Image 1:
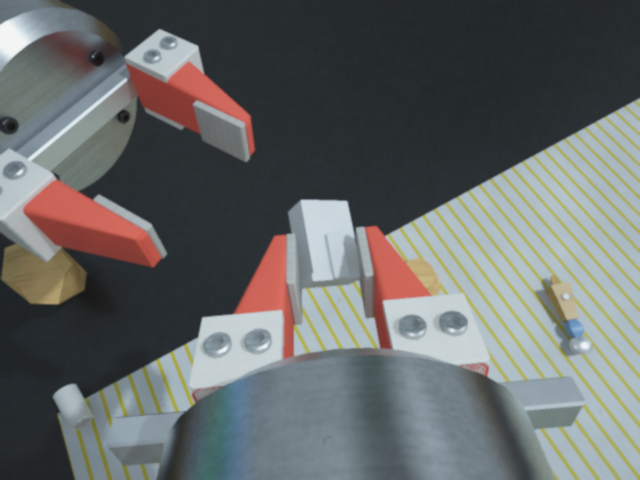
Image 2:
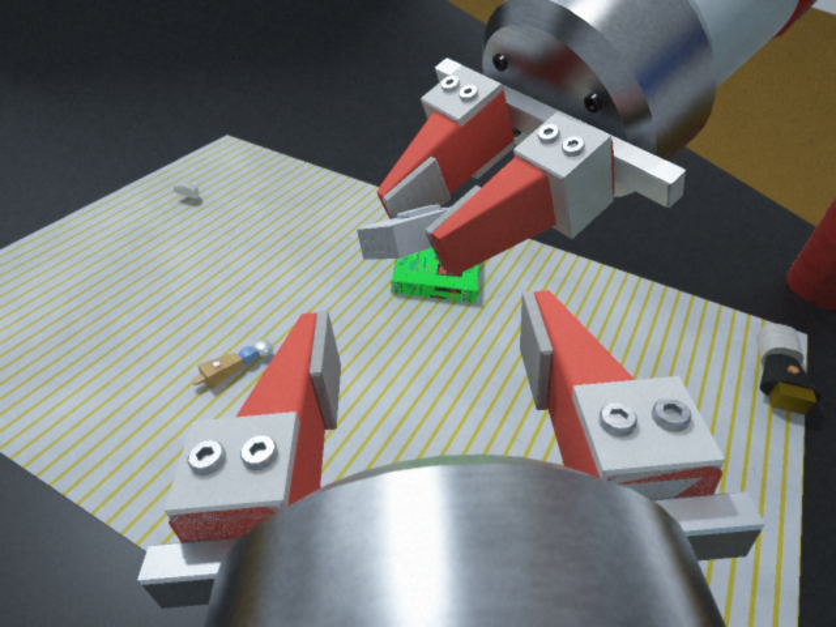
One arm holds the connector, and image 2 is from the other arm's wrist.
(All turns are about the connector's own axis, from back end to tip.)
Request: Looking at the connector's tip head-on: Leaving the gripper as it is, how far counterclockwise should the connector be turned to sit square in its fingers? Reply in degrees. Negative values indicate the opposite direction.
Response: -30.4
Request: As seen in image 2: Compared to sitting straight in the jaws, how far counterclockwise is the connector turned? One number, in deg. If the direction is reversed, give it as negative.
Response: 30.4
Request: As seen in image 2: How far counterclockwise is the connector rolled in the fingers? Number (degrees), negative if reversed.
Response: 30.4
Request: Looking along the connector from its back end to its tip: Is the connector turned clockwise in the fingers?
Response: yes
